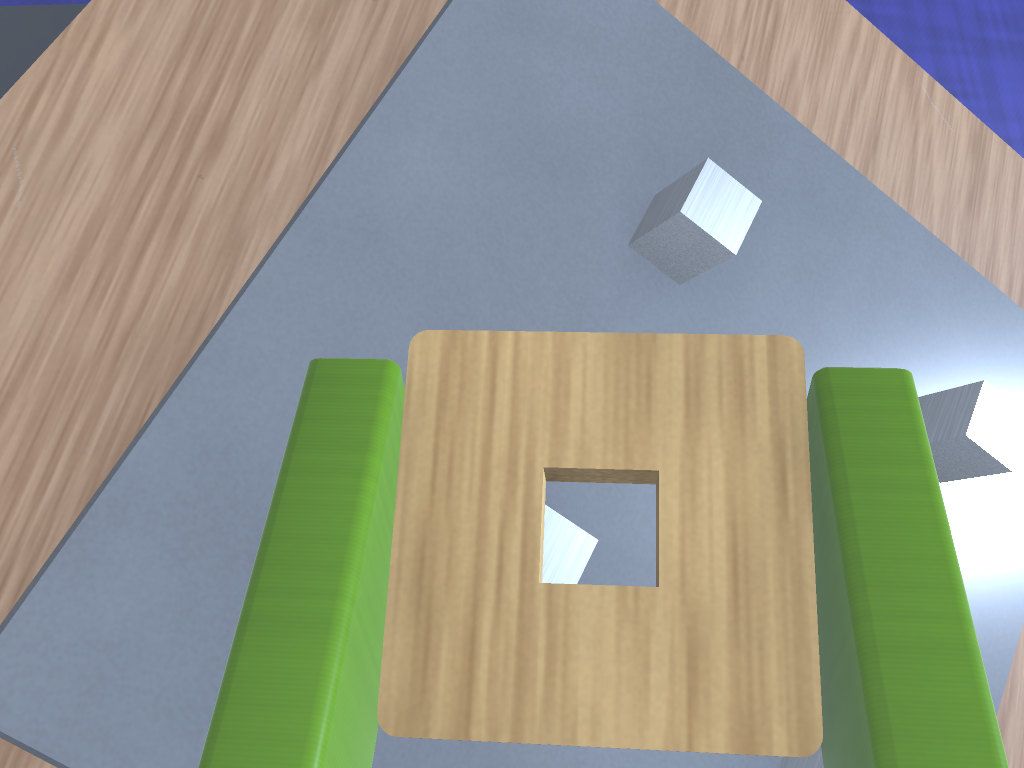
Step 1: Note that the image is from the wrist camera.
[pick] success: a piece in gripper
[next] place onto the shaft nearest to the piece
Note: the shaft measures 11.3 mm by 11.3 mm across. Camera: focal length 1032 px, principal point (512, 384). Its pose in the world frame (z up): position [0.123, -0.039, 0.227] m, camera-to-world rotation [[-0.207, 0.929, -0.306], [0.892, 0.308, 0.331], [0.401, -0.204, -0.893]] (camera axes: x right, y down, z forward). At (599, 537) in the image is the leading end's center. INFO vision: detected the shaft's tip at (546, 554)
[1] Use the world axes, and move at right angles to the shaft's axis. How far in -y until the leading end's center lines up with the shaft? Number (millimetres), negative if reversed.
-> -1.6
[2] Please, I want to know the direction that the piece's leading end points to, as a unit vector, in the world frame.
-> [0.01, 0.48, -0.88]
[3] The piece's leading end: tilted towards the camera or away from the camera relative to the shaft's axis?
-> away
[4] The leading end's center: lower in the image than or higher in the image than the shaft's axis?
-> higher
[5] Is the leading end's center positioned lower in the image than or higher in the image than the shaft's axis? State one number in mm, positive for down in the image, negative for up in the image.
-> -1.2
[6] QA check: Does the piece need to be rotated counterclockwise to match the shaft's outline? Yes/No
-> No
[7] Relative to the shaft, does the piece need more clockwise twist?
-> Yes.
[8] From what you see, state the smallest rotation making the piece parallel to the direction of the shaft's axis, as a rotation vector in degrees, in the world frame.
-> [-29, 0, 0]
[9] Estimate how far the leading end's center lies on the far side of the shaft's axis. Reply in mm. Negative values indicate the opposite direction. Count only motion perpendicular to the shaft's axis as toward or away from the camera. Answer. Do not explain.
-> -1.2
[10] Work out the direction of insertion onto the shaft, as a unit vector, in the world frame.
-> [0.00, 0.00, -1.00]
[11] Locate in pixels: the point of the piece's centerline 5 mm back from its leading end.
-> (599, 528)
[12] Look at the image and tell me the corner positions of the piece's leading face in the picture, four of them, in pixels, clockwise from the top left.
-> (419, 349), (793, 355), (811, 758), (386, 736)
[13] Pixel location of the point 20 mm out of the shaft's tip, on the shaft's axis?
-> (622, 544)
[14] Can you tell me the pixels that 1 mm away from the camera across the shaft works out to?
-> 6.9
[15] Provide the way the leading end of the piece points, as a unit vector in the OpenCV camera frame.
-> [0.08, 0.33, 0.94]
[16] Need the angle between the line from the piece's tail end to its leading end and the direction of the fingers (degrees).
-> 68°
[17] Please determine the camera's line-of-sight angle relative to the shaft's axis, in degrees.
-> 26°
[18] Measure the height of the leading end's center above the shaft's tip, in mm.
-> 17.2 mm
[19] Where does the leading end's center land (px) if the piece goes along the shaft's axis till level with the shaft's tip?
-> (537, 546)
